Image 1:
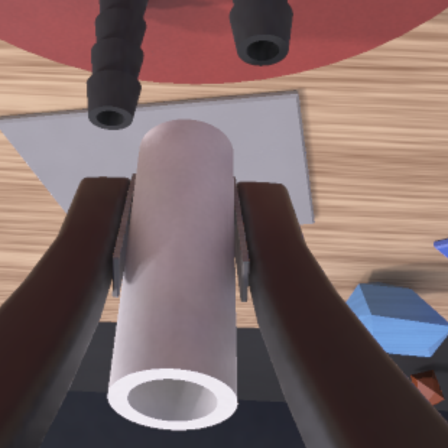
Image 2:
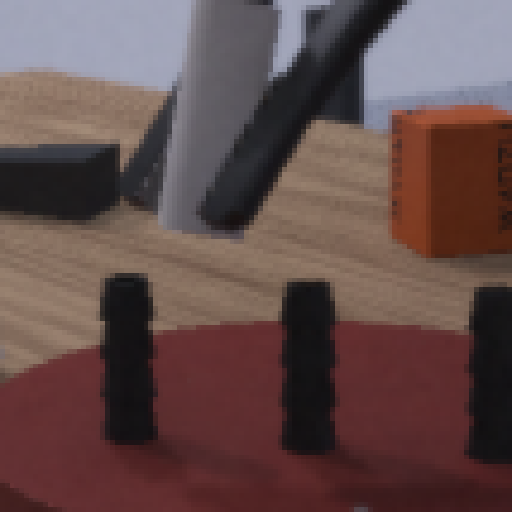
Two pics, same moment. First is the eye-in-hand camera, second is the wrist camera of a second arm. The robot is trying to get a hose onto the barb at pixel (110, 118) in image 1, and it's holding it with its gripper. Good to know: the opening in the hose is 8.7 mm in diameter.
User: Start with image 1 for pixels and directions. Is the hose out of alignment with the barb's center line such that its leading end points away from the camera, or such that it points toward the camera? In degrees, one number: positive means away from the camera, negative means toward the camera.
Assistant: 14
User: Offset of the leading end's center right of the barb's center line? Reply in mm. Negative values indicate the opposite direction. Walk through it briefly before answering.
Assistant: Leading end at (186, 151), barb at (110, 118)
Gap along the axis ≈ 7.8 mm
Pushed straight on, it lands at (187, 102)
Its miss has a component of 76.1 px right
Scale that way ≈ 7.05 px/mm
Offset = 76.1 / 7.05 = 10.8 mm
Answer: 10.8
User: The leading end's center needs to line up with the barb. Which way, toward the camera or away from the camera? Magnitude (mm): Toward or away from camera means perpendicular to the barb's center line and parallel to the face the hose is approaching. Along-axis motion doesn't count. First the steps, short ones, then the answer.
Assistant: Image 1: leading end at (186, 151), barb at (110, 118)
Image 2: leading end at (199, 233), barb at (126, 278)
Let g be the gap along the axis, d the offset away from image 1's camera, and s the offset to the right in image 1
s ≈ 10.8 mm
In image 1 it looks 3.3 mm out along the axis: 0.85 g + 0.53 d - 0.03 s = 3.3
In image 2 it looks 10.5 mm across the axis (right is positive): -0.84 d + 0.54 s = 10.5
Solving: g = 7.7 mm, d = -5.6 mm
Answer: 5.6 mm away
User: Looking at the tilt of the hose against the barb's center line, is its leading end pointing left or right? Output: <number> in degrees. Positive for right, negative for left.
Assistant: 2
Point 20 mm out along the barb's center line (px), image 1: (95, 251)
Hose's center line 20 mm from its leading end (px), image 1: (178, 284)
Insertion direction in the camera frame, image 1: [0.03, -0.80, 0.60]
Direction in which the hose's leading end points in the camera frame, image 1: [0.04, -0.63, 0.77]
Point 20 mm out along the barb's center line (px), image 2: (122, 142)
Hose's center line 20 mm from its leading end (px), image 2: (223, 93)
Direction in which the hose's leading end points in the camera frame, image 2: [-0.16, 0.99, 0.05]
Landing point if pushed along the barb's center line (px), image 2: (200, 287)
